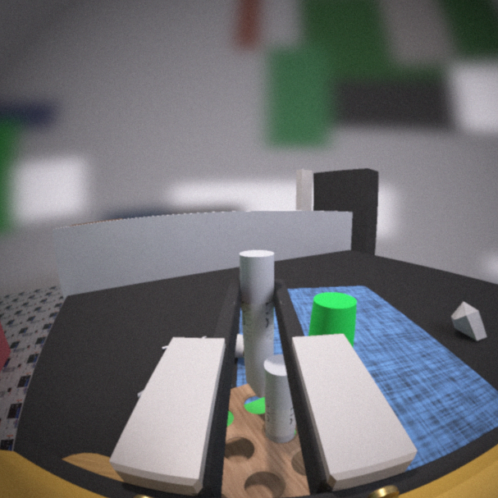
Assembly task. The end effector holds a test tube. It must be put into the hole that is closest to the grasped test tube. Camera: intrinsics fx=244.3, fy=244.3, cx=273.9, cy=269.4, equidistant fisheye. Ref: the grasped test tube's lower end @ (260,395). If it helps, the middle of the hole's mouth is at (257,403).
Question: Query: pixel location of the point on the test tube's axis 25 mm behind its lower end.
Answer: (259,368)
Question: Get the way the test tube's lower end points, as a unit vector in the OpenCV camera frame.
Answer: [0.00, 0.97, 0.26]
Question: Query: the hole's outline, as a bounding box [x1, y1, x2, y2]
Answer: [243, 393, 271, 412]
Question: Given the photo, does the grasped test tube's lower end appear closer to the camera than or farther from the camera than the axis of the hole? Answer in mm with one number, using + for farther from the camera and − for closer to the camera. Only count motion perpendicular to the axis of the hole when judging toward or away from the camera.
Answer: 0.9
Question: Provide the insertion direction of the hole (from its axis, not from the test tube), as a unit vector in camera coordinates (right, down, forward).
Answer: [0.00, 0.97, 0.25]
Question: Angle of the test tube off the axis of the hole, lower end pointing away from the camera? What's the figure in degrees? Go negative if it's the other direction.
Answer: 0
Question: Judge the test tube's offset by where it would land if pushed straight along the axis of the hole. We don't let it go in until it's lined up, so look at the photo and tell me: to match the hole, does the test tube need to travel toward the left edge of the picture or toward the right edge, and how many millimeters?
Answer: Toward the left edge, 2.1 mm
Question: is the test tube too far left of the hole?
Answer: no
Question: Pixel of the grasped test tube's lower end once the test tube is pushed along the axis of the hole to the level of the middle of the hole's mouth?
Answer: (260,402)
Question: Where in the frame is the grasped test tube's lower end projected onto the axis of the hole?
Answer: (257,396)
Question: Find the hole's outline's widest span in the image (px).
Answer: 28
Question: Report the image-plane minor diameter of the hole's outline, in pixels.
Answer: 19
